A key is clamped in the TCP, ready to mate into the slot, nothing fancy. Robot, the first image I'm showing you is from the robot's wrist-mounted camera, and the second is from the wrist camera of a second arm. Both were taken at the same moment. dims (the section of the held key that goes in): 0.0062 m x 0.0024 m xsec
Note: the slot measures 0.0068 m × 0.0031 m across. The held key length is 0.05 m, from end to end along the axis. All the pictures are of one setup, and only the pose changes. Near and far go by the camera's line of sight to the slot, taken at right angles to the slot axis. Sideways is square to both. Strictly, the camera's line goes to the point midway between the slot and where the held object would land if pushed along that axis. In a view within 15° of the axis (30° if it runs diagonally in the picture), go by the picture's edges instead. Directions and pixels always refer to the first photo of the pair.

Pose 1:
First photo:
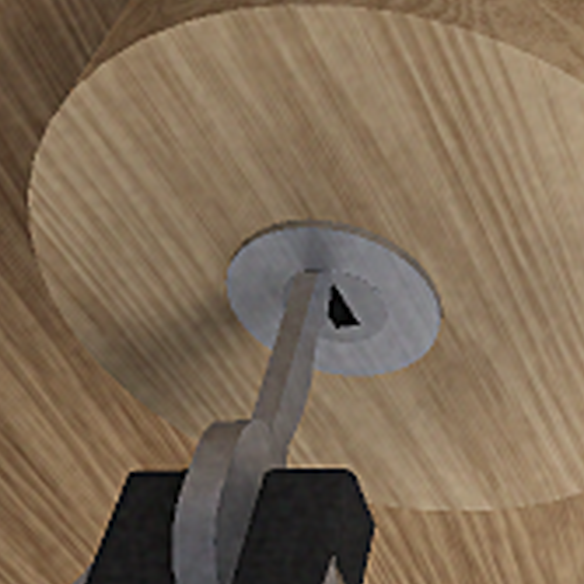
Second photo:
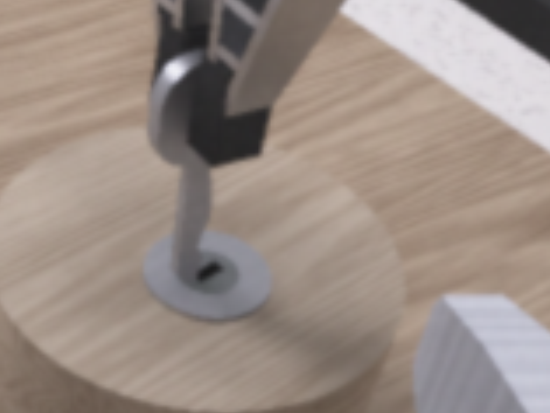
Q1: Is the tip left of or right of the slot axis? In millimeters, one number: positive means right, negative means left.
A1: -2.7
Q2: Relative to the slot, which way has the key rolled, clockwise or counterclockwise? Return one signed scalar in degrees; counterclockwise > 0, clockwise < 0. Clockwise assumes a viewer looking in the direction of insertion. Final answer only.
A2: -12
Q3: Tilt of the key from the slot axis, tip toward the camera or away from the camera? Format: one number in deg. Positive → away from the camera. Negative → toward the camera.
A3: 2
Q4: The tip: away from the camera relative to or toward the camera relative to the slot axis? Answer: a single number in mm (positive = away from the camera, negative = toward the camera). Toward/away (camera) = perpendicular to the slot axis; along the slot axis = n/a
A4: -4.5
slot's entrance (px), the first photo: (335, 306)

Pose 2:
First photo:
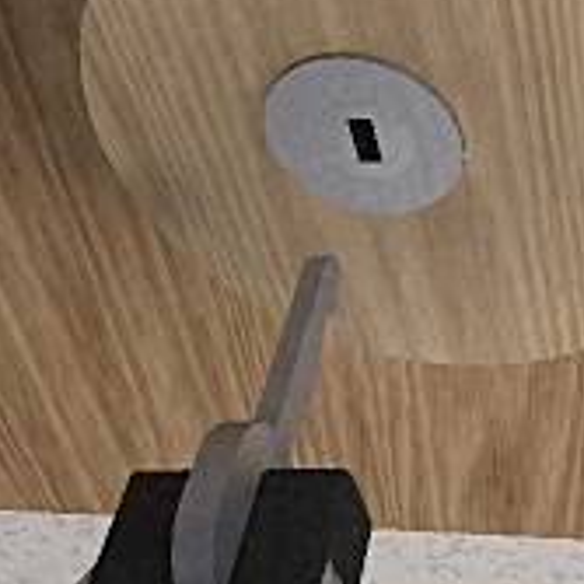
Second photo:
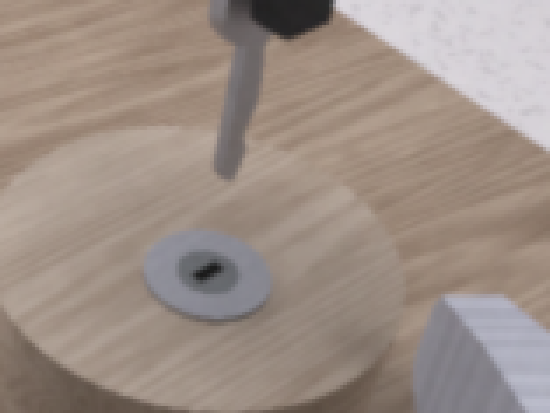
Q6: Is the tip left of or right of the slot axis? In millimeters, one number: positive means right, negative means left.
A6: 0.0
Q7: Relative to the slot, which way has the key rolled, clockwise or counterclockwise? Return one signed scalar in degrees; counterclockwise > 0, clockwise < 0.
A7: 0
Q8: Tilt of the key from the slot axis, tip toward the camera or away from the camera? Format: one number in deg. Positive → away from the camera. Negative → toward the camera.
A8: 0
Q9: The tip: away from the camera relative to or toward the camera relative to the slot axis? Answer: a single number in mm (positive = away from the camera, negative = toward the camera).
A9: 0.0
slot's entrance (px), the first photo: (365, 140)

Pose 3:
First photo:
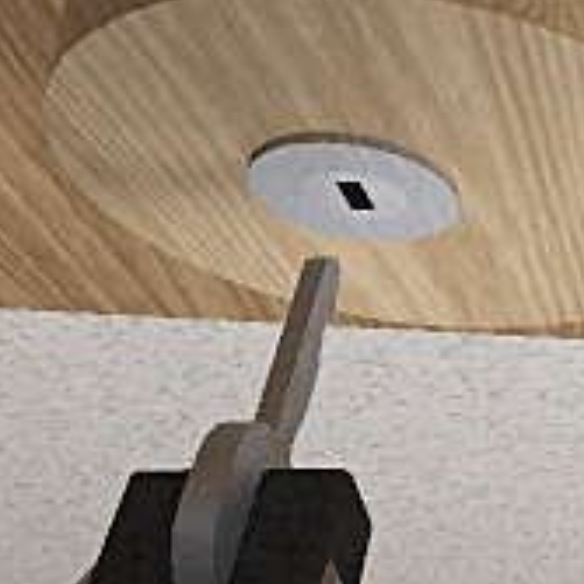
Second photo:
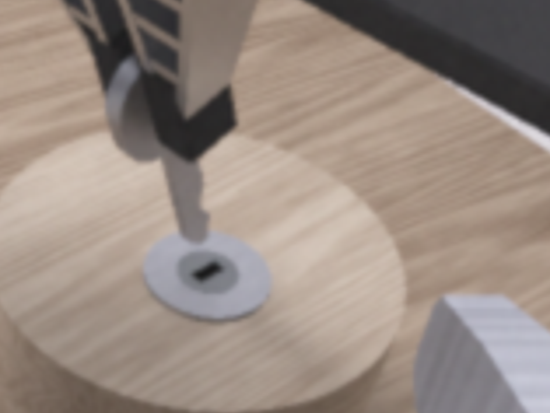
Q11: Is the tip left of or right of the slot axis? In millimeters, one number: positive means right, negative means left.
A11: -2.2
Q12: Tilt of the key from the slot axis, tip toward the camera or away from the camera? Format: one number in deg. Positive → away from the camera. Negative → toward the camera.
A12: 20
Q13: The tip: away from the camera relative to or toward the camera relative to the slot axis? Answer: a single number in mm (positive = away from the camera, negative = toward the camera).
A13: -4.6
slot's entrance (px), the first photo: (356, 195)

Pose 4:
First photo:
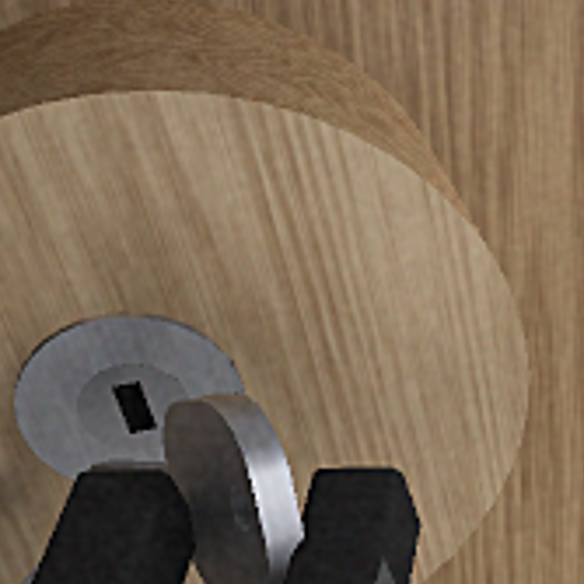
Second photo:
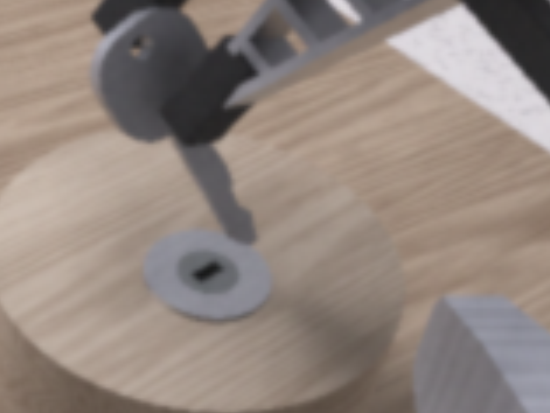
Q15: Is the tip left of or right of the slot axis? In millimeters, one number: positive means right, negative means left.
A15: -3.1
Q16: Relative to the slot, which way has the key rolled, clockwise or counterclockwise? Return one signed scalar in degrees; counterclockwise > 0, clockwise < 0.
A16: -8
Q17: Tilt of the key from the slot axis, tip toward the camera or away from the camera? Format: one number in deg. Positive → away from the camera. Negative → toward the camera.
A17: 30
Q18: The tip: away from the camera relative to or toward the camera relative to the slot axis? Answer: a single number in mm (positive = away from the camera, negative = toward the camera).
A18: 5.9
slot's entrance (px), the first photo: (134, 407)
